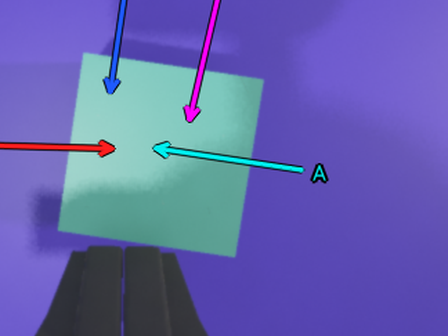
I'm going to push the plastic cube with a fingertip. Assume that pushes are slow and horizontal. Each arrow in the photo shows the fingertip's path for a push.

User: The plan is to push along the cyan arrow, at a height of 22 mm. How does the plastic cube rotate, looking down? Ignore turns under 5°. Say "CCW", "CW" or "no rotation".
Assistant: no rotation
